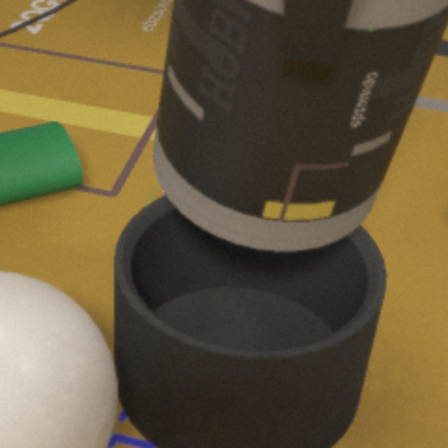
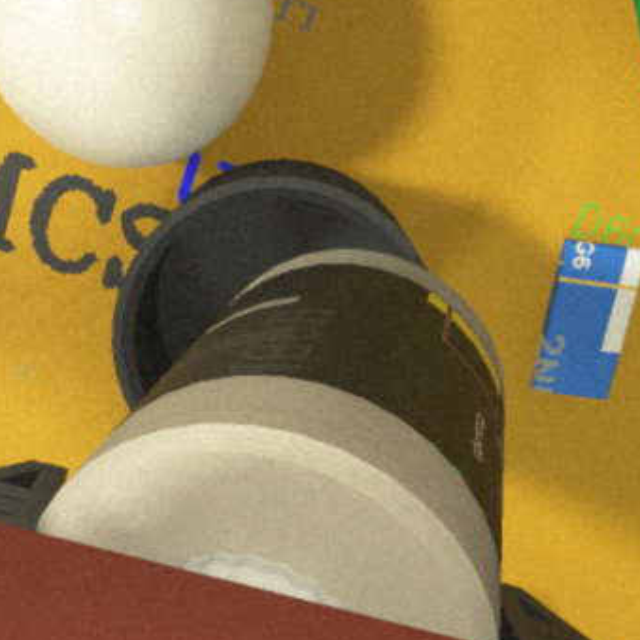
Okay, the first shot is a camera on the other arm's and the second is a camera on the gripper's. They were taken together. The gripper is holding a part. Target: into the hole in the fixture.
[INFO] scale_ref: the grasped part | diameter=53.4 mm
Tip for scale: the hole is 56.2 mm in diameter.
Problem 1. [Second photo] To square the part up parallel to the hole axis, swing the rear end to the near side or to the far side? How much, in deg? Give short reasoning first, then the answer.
Leading end at x=351, y=396
50 mm back along its center line: x=295, y=535
If it were straight, that would be at x=368, y=516
The difference has a component of 20.6 px to the far side
At about 6.87 px/mm, that's 20.6 / 6.87 = 3.0 mm
Its rear end leans asin(3.0 / 50) = 3° that way, so its leading end points to the near side
Final answer: 3° to the near side

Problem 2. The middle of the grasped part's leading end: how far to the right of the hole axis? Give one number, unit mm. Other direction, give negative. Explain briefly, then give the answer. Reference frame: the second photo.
Leading end at x=351, y=396, hole at x=276, y=349
Gap along the axis ≈ 16.3 mm
Pushed straight in, it lands at x=347, y=370
Its miss has a component of 70.1 px right
Scale that way ≈ 5.17 px/mm
Offset = 70.1 / 5.17 = 13.6 mm
Final answer: 13.6

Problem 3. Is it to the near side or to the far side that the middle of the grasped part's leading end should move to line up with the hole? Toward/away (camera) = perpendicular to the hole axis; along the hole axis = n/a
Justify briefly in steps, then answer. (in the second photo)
The second photo: leading end at x=351, y=396, hole at x=276, y=349
The first photo: leading end at x=264, y=168, hole at x=249, y=259
Let g be the gap along the axis, d the offset away from the second photo's camera, and s the offset to the right in the second photo
s ≈ 13.6 mm
In the second photo it looks 6.8 mm out along the axis: 0.26 g + 0.96 d - 0.13 s = 6.8
In the first photo it looks 21.7 mm out along the axis: 0.77 g + 0.16 d + 0.62 s = 21.7
Solving: g = 16.3 mm, d = 4.5 mm
Final answer: near side

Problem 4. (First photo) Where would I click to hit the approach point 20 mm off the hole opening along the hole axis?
x=257, y=191

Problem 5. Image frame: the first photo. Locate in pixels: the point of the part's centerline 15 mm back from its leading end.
x=276, y=122

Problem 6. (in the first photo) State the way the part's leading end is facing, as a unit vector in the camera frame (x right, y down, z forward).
[-0.11, 0.62, 0.77]

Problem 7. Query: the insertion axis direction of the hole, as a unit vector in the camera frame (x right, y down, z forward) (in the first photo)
[-0.03, 0.76, 0.65]

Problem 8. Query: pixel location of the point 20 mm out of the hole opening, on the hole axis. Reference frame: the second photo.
x=273, y=380

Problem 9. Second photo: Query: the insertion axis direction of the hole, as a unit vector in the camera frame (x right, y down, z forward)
[0.03, -0.40, 0.92]

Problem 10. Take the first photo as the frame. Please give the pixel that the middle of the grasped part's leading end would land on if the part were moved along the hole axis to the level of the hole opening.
x=258, y=223

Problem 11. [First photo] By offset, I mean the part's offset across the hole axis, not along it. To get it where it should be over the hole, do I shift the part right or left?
left
